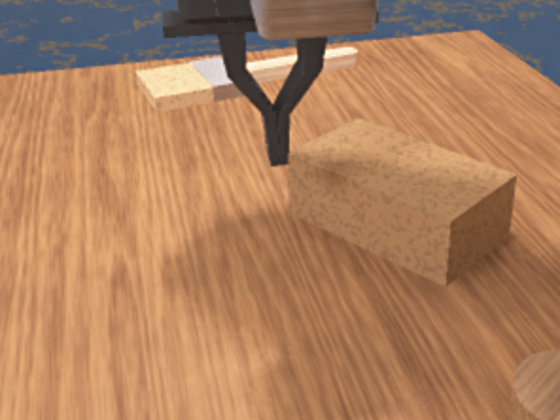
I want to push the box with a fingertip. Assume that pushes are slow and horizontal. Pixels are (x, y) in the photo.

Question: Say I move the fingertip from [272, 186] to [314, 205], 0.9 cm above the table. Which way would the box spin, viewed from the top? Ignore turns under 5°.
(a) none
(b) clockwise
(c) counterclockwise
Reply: c
